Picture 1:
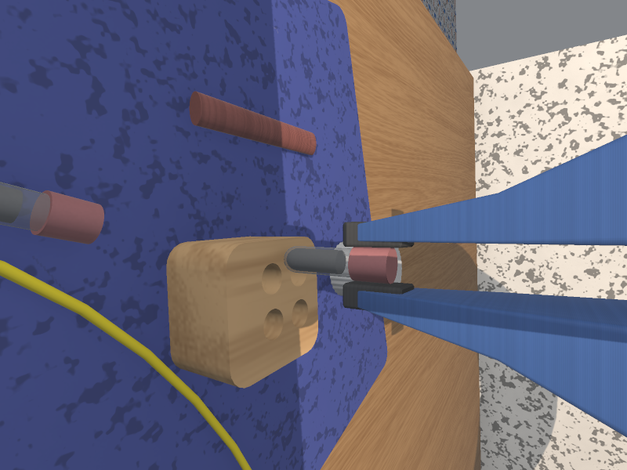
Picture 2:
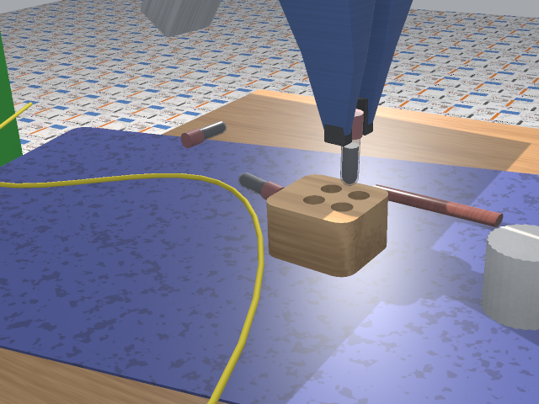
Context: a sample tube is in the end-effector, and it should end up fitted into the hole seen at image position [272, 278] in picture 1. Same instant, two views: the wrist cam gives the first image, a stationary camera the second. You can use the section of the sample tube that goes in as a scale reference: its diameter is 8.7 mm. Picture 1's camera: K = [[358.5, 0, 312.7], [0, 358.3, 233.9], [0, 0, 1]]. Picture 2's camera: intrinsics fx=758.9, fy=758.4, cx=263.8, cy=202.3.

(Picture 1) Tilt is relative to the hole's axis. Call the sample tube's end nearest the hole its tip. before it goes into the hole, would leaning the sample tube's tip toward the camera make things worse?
yes
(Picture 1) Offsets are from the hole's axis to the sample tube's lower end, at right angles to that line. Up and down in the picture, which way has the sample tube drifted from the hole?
Up
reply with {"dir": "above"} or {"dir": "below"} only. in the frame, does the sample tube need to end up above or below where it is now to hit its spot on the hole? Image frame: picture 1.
{"dir": "below"}
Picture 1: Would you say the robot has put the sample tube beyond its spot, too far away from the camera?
Yes
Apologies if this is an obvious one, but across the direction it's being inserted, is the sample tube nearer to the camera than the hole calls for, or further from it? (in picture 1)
further
